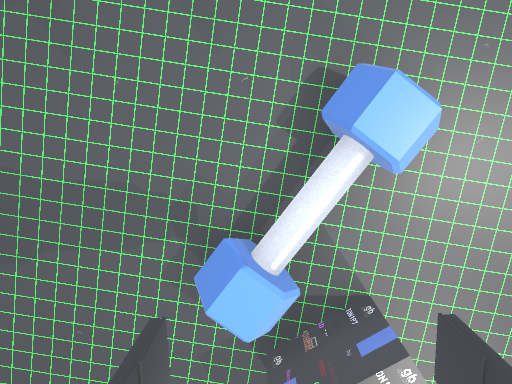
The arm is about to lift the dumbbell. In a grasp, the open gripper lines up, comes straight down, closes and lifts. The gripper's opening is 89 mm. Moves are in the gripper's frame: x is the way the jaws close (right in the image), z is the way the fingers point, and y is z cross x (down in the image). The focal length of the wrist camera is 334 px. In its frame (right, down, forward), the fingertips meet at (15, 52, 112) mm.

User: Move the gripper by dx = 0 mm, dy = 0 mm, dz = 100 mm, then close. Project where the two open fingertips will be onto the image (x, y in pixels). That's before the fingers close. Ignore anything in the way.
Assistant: (213, 250) and (355, 248)

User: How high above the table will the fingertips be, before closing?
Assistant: 46 mm

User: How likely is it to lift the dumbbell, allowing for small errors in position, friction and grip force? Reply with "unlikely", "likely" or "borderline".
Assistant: unlikely

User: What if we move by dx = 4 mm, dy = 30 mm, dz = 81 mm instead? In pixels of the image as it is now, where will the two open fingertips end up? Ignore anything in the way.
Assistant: (217, 310) and (369, 308)

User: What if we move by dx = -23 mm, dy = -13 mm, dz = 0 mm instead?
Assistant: (97, 314) and (365, 310)

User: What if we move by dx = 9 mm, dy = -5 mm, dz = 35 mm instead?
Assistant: (211, 289) and (416, 286)
